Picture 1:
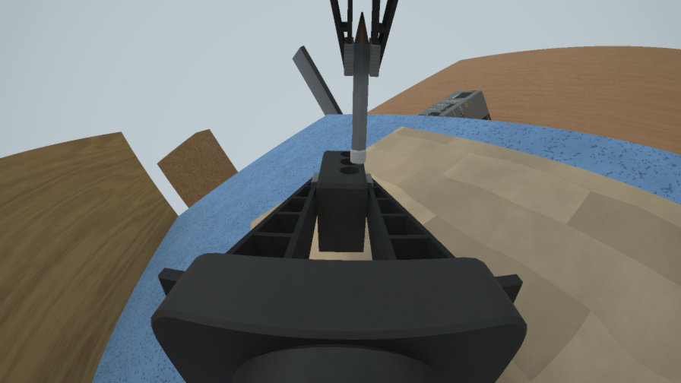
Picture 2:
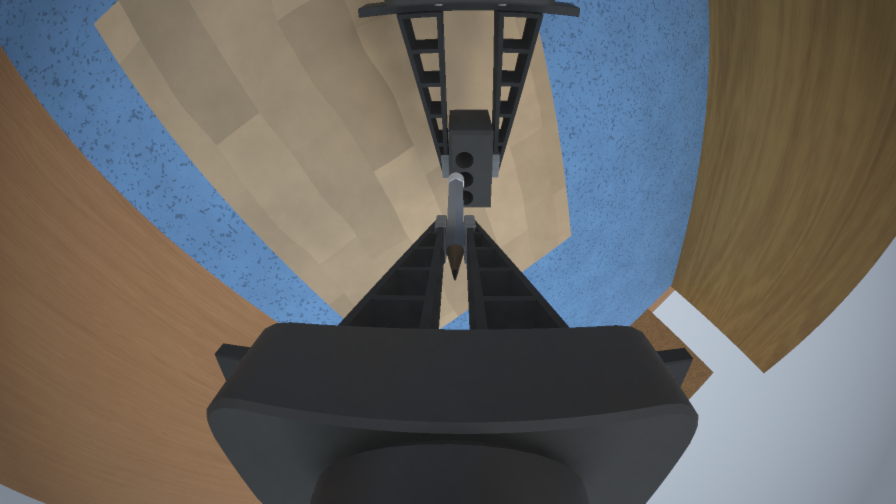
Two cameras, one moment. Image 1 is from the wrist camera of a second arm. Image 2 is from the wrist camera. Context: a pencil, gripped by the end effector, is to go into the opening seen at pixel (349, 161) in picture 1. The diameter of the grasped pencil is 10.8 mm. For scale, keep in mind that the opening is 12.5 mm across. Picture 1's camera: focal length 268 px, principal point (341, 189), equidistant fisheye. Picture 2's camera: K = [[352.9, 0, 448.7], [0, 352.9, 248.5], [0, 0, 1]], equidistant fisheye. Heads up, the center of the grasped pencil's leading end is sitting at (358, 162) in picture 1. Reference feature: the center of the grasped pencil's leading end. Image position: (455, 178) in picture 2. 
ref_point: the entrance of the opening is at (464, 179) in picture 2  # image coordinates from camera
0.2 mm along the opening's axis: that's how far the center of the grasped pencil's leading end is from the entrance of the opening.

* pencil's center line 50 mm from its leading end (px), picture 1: (360, 88)
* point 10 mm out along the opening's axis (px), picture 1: (349, 147)
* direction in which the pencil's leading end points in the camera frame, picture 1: [-0.01, 0.89, 0.46]
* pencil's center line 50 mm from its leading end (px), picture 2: (455, 219)
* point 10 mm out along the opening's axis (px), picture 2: (464, 186)
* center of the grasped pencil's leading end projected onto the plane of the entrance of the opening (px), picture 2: (455, 178)
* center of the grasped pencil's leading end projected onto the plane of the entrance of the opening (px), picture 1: (358, 162)
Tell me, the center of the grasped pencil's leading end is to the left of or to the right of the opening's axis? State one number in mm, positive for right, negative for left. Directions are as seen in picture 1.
6.0
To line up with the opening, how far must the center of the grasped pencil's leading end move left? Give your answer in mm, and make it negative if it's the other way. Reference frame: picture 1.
6.0
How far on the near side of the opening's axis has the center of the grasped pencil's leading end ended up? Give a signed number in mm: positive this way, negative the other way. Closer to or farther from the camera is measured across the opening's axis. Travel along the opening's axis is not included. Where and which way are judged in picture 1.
0.6
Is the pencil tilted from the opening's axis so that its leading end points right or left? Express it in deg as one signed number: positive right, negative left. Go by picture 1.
0
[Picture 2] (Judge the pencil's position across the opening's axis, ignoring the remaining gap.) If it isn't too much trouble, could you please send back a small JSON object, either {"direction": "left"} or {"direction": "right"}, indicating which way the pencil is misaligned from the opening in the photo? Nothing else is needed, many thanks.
{"direction": "left"}
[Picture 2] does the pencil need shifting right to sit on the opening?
yes
